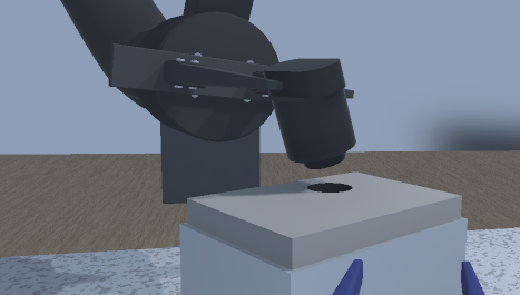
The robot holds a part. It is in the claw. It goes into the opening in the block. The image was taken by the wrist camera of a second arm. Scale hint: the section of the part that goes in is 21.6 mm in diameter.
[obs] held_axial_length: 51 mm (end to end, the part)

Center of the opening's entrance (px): (330, 187)
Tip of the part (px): (325, 160)
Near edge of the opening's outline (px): (330, 192)
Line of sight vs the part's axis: 70°
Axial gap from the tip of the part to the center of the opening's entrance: 13 mm
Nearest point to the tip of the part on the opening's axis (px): (330, 162)
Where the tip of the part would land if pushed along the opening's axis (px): (325, 185)
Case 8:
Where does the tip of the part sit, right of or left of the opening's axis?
Left
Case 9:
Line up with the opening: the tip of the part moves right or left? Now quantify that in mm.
3 mm right
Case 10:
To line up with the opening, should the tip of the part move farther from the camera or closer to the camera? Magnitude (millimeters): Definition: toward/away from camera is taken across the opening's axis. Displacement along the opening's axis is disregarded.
Unclear from this view: probably between 14 mm closer and 3 mm closer. I'd look again from closer, or from another side.
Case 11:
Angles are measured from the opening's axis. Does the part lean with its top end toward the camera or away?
toward
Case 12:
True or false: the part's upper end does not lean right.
true
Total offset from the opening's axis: 5 mm
